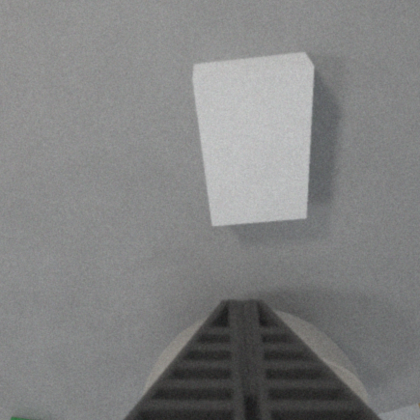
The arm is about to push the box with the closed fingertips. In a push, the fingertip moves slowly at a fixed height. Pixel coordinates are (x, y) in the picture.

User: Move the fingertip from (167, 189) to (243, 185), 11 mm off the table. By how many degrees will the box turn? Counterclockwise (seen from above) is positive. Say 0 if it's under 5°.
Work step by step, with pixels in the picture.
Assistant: In the picture, it goes mostly right.
The center of mass is at (254, 147).
The push's line passes below the center of mass.
Pushing right, below the center of mass, turns it counterclockwise.
Answer: 29
